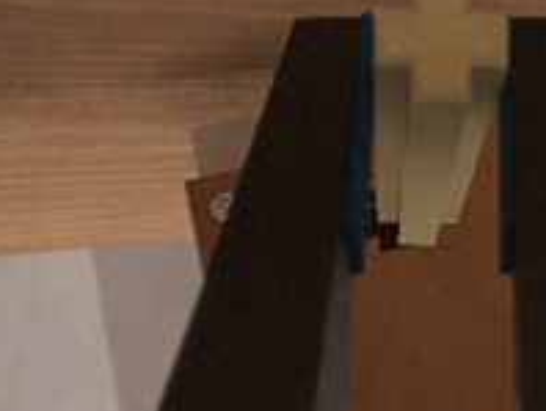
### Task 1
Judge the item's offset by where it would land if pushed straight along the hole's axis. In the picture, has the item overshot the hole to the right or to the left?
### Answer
It has overshot to the right.
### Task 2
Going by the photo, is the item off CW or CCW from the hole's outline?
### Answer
It's off 14.4° CW.
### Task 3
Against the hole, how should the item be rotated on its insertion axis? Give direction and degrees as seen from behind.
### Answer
Anticlockwise 14.4°
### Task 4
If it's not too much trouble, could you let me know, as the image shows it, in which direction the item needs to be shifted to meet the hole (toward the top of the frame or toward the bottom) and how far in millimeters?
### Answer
Toward the top of the frame, 6.0 mm
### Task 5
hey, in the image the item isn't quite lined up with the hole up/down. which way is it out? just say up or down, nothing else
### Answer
down
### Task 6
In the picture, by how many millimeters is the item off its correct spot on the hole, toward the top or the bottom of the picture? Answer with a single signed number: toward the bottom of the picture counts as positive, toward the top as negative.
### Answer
+6.0 mm
